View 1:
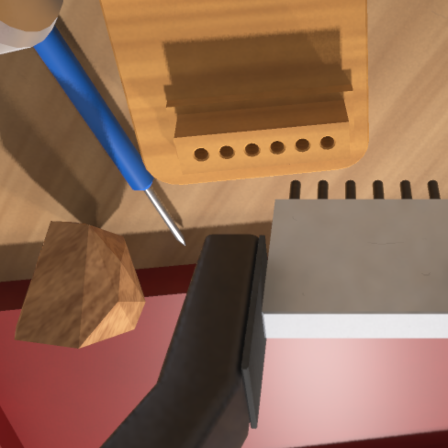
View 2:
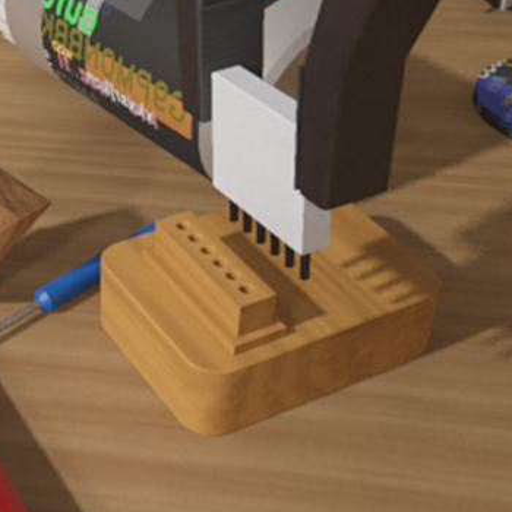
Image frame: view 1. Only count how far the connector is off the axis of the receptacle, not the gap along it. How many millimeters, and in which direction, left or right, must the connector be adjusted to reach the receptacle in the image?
18.1 mm, left

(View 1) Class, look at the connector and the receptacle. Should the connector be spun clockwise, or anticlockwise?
anticlockwise

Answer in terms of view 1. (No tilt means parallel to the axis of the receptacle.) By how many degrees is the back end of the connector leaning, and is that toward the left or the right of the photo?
6°, toward the left.

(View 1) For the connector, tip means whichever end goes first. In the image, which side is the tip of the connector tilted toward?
Right

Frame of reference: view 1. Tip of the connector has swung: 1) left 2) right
2
